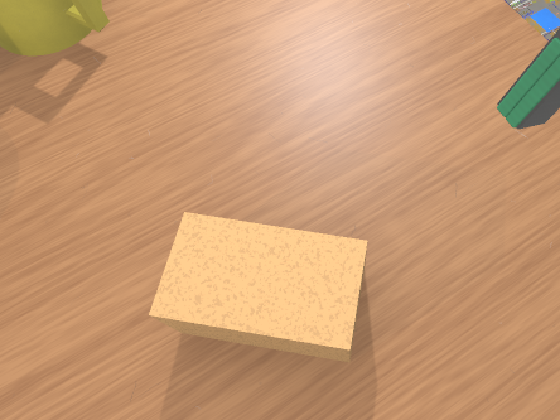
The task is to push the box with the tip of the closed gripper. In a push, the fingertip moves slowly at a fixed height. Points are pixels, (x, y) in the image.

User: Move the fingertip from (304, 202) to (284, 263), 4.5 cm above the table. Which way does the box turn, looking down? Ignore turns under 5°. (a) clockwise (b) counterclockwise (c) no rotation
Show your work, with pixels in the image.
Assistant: In the image, it goes mostly down.
The center of mass is at (269, 289). Projected to the push's height, it's at (263, 278).
The push's line passes right of the center of mass.
Pushing down, right of the center of mass, turns it clockwise.
Answer: a
